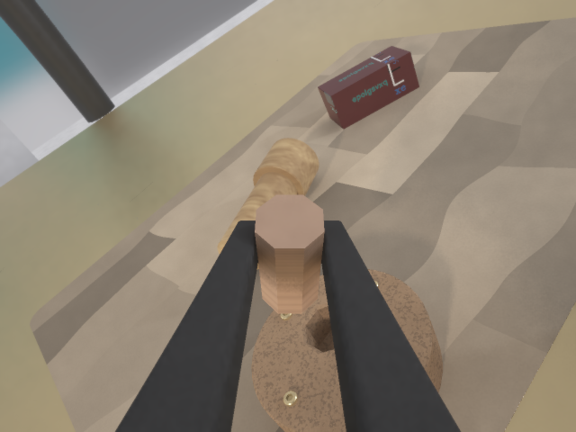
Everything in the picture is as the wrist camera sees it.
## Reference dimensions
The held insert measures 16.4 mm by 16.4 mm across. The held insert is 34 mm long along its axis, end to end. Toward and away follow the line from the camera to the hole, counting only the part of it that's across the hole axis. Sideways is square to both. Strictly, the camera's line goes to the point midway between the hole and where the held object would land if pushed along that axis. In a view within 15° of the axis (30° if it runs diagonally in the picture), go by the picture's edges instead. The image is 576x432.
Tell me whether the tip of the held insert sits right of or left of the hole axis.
Left
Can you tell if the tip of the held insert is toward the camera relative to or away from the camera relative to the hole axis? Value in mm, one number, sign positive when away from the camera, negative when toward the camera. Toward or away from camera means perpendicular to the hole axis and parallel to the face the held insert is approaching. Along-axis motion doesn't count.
-3.0
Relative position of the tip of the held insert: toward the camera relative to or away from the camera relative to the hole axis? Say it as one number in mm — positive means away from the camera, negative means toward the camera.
-3.0
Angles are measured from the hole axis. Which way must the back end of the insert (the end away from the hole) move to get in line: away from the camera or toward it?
Away from the camera
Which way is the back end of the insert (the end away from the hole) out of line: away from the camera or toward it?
Toward it
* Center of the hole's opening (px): [329, 325]
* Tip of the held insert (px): [289, 288]
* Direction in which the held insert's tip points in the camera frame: [0.00, 0.62, 0.78]
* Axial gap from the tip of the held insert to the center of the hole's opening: 27.0 mm
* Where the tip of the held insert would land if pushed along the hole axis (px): [321, 338]
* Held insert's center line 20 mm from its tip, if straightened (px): [260, 243]
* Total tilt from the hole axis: 27 degrees
